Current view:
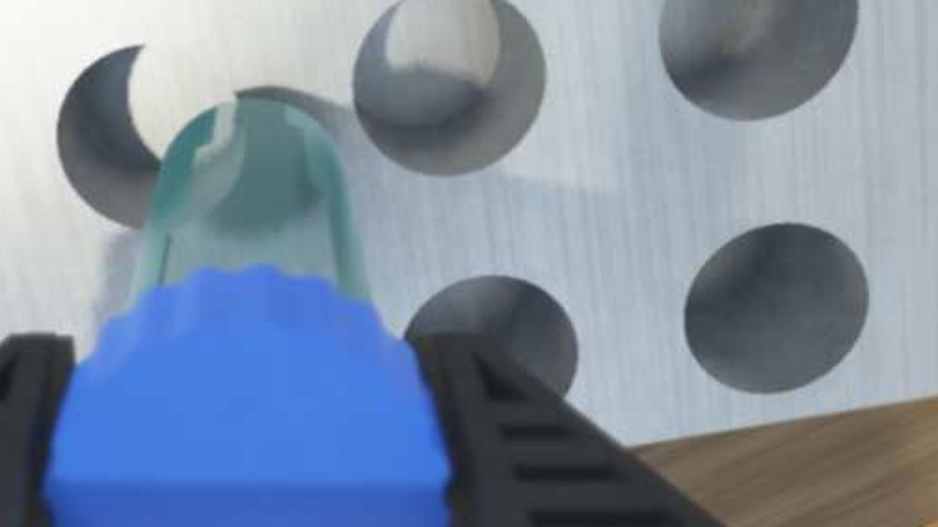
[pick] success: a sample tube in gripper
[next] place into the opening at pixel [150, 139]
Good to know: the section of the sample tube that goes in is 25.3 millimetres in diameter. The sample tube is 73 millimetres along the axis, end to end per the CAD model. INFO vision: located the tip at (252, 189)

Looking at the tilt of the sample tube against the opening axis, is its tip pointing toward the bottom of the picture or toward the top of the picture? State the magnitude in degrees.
Up, 4 degrees
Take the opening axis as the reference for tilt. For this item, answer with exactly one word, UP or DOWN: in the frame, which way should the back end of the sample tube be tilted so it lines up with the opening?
UP
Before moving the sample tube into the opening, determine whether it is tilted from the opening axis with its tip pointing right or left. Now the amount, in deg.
Right, 1 degree
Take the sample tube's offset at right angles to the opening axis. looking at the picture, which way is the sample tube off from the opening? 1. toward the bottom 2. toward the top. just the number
1
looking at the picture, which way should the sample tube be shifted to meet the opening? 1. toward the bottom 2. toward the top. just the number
2
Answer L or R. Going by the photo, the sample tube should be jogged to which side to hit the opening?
L
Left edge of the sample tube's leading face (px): (167, 188)
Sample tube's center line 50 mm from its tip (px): (249, 365)
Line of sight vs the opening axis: 14 degrees
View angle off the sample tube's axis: 19 degrees
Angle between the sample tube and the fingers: 13 degrees
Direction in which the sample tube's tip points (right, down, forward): [0.02, -0.39, 0.92]
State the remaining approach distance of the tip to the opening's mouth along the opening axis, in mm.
Unclear from nearly end-on: about 5 to 23 mm. A look from the side would settle it.
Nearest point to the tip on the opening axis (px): (146, 152)
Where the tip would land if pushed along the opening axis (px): (252, 175)
